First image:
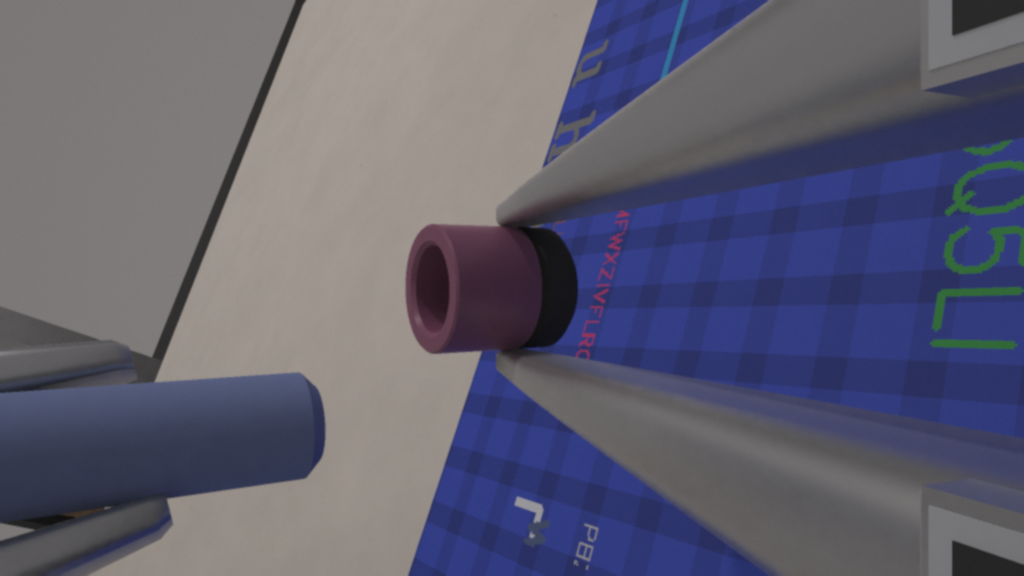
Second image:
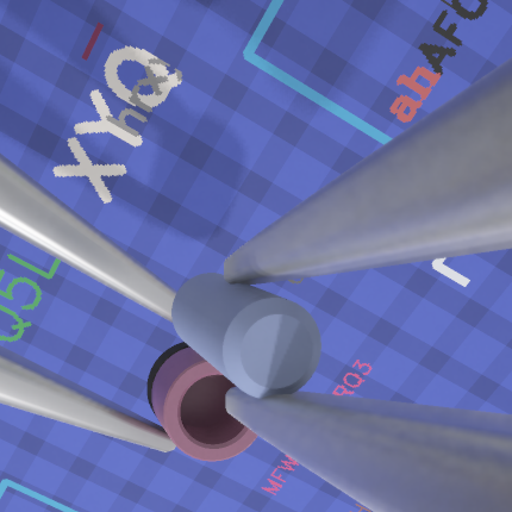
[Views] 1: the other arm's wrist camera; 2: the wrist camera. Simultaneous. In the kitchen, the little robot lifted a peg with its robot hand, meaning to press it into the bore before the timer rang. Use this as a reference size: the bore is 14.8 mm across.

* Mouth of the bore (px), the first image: (428, 289)
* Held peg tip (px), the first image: (315, 423)
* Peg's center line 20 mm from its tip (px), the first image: (139, 442)
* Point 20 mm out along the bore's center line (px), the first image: (308, 290)
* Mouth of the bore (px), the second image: (216, 410)
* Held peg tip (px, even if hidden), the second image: (208, 310)
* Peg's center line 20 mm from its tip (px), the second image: (238, 328)
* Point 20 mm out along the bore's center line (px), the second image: (241, 437)
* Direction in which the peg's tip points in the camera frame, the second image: [-0.26, -0.17, 0.95]
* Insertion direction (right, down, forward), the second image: [-0.26, -0.17, 0.95]
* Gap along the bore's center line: 24 mm
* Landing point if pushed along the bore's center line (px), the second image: (180, 294)
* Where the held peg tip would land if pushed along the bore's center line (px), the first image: (482, 405)
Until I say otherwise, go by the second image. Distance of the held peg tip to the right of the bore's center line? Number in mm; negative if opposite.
-7
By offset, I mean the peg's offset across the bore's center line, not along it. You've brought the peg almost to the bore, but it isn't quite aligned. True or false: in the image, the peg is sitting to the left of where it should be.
True
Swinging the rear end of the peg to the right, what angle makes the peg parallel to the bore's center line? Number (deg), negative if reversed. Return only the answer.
0
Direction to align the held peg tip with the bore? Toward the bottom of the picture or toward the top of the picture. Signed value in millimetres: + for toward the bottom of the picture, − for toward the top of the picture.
24
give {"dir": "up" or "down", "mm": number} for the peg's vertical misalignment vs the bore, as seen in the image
{"dir": "up", "mm": 24}
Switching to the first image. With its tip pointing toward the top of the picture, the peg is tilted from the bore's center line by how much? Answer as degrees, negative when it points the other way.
0
